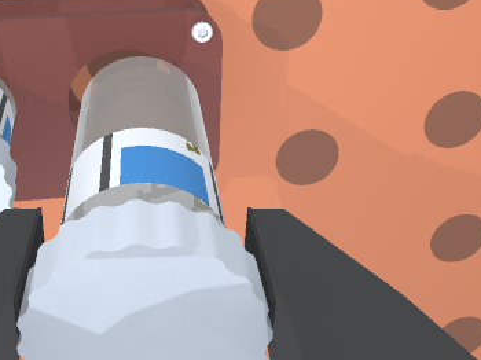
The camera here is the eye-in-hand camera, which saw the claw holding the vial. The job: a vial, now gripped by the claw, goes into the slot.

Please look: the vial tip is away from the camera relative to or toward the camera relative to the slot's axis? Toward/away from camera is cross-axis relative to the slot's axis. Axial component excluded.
Toward
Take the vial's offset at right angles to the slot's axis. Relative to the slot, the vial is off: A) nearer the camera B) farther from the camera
A
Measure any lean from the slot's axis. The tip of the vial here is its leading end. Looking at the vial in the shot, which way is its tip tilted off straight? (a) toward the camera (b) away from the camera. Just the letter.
a
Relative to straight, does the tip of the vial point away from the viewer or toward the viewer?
toward
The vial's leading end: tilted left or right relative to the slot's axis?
Right
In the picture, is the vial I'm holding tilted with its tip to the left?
No
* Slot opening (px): (124, 102)
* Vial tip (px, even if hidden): (140, 107)
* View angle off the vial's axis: 30.3°
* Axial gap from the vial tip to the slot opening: 0.83 cm
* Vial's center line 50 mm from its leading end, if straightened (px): (169, 251)
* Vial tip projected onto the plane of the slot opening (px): (137, 92)
